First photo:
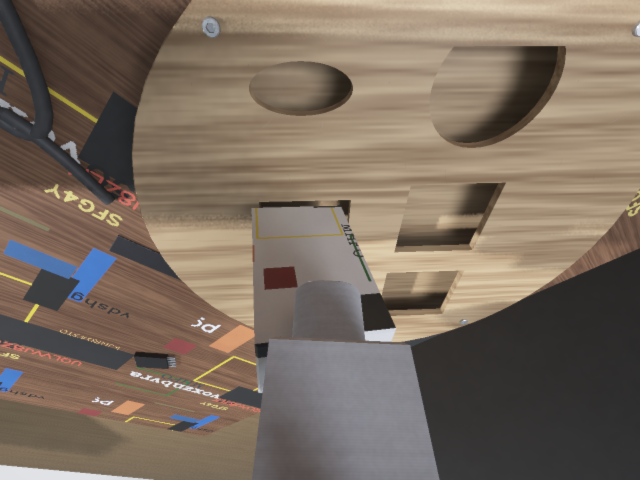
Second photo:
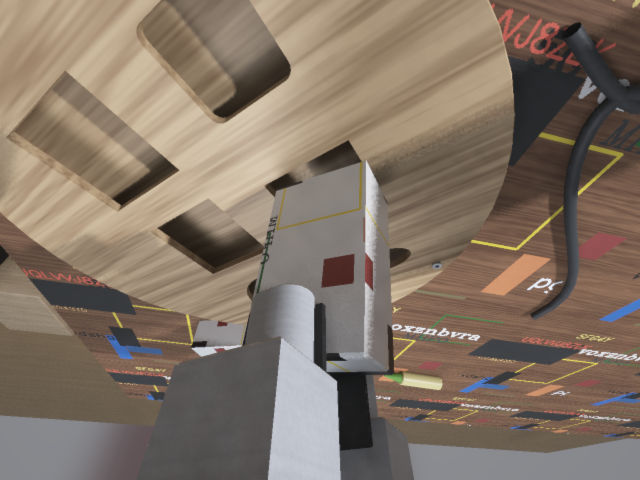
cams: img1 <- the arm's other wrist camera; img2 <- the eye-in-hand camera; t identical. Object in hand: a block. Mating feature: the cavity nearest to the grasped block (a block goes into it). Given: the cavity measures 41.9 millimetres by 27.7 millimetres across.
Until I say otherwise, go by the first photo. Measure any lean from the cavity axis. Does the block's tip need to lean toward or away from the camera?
It needs to lean toward the camera.
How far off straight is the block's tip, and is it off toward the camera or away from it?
6°, away from the camera
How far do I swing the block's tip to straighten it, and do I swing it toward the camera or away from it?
6°, toward the camera
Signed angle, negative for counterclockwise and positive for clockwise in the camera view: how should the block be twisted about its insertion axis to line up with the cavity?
-5°
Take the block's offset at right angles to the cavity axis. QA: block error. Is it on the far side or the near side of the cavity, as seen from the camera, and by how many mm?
Near side, 1.6 mm
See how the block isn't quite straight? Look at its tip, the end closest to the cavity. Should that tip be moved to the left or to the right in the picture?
Right
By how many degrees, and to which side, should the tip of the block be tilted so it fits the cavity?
8° to the right
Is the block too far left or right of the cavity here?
left
